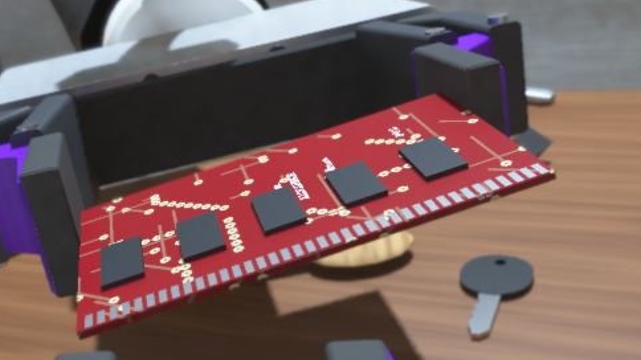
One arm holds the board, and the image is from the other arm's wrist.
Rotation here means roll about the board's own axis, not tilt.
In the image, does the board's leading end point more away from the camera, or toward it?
toward
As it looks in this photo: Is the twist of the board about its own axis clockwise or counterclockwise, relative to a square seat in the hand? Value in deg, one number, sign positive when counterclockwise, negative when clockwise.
6
